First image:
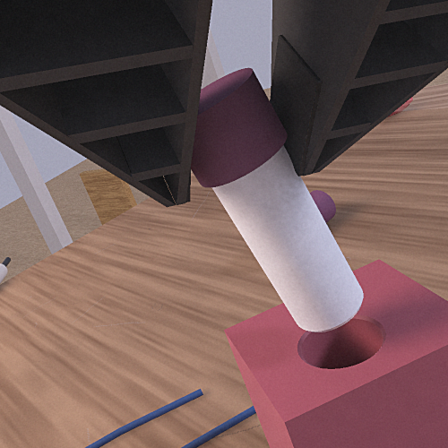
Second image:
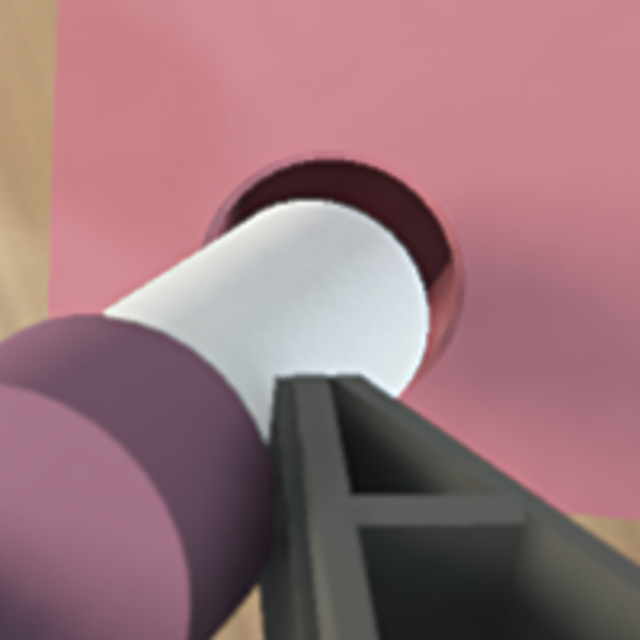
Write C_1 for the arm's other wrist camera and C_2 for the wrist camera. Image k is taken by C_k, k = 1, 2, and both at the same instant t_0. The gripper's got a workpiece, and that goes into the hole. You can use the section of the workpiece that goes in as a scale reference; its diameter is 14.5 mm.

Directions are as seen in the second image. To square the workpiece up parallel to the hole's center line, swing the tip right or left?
Left
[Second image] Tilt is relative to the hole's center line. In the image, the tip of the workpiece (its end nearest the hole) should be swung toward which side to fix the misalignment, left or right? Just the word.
left
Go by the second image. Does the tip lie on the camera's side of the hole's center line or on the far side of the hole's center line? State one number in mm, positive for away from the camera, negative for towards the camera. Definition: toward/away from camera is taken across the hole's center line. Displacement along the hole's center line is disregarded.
0
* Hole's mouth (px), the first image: (340, 340)
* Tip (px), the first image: (330, 309)
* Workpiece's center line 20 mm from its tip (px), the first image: (285, 231)
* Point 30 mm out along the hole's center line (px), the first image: (301, 210)
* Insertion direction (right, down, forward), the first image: [0.34, 0.86, 0.38]
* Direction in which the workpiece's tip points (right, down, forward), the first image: [0.52, 0.76, 0.39]
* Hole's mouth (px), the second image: (330, 283)
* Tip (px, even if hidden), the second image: (319, 311)
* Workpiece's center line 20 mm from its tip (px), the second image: (218, 395)
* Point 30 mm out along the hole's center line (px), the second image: (287, 422)
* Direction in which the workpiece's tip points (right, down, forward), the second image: [0.32, -0.30, 0.90]
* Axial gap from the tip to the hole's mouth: 8 mm
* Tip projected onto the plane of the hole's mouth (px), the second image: (329, 280)
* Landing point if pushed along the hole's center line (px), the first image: (339, 339)
